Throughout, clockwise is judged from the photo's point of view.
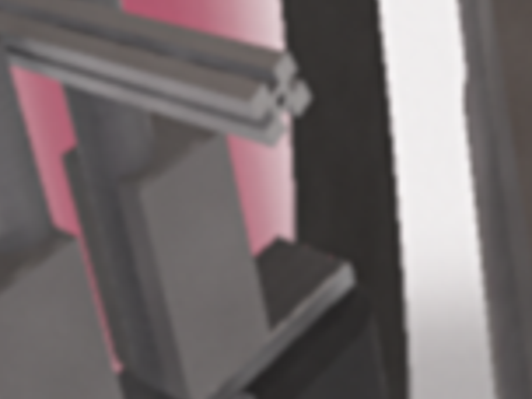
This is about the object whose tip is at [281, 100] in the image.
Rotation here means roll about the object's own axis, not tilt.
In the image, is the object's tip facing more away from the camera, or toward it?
Toward
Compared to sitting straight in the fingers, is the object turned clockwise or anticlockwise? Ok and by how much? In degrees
18 degrees anticlockwise
